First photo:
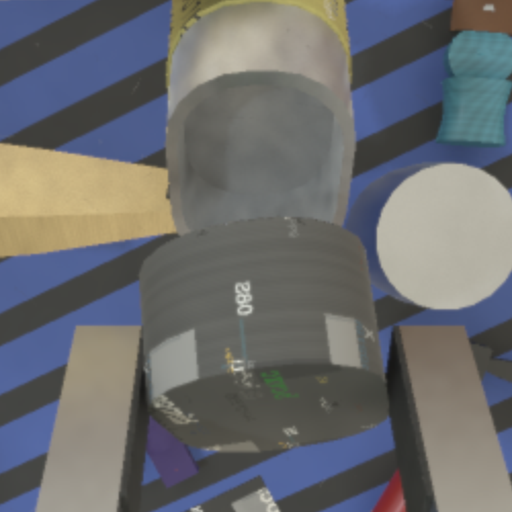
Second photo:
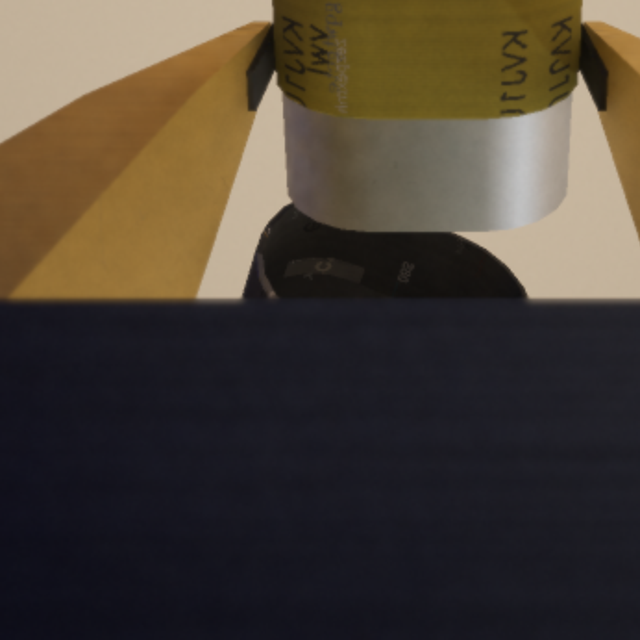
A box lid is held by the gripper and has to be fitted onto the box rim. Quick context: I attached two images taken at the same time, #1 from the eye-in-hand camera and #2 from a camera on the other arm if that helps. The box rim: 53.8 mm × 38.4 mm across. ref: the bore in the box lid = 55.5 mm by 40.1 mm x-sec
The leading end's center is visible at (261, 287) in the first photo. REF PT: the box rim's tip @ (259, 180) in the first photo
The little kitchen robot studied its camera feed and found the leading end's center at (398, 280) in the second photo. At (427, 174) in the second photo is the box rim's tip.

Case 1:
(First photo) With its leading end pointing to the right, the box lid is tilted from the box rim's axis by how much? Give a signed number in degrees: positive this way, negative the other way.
-5
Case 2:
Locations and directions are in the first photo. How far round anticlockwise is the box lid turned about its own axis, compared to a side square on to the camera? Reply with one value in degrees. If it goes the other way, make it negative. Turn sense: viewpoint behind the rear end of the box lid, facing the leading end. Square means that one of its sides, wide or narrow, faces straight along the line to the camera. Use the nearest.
8
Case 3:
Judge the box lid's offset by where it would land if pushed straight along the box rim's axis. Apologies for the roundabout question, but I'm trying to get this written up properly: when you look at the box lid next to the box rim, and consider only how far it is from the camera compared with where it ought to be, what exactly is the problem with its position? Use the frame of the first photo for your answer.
It's too far from the camera
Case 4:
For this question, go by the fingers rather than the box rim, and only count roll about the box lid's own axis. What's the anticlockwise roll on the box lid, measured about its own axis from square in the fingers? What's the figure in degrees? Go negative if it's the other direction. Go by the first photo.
11
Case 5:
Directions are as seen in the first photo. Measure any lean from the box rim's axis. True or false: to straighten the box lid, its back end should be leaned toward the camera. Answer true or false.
true
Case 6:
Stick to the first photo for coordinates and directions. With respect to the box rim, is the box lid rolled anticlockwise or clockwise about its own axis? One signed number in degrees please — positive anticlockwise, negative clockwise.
12
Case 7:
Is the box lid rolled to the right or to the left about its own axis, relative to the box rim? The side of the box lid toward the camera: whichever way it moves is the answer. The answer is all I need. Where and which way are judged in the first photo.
left
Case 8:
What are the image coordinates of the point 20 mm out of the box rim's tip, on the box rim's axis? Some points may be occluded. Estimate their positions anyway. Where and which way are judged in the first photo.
(260, 250)
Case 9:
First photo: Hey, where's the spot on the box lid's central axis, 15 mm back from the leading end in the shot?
(269, 358)
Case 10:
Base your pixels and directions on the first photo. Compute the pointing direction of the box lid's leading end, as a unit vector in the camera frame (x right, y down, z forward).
[-0.09, -0.95, 0.31]
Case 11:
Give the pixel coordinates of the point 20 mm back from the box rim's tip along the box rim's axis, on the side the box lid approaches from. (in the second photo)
(427, 262)
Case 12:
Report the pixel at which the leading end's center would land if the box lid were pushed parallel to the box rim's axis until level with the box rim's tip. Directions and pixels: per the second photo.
(396, 173)
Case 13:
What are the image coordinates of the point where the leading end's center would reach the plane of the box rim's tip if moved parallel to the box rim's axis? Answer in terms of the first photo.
(259, 201)
